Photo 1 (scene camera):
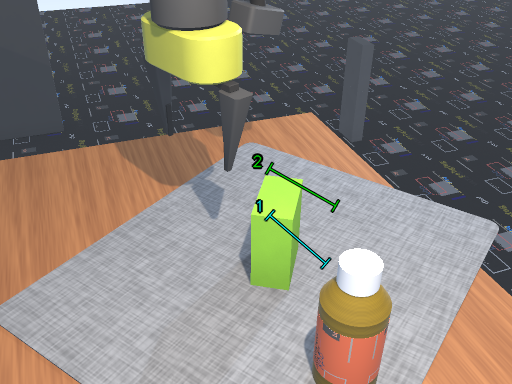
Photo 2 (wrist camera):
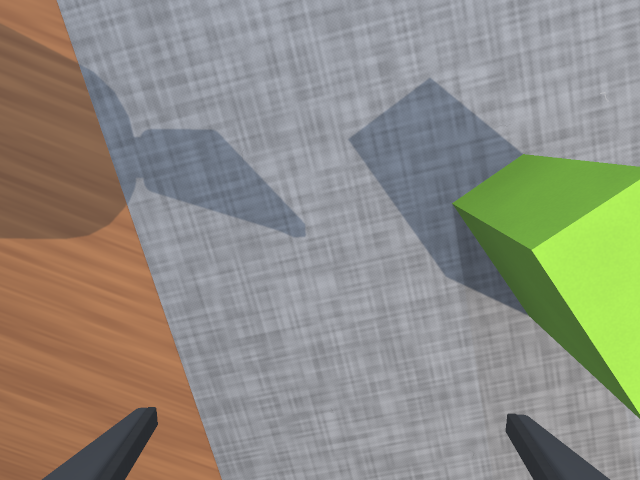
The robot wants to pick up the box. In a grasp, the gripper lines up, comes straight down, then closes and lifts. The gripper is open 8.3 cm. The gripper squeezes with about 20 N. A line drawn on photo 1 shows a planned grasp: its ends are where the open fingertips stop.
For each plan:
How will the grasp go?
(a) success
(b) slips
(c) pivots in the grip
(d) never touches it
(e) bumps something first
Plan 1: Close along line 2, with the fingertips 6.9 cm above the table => b
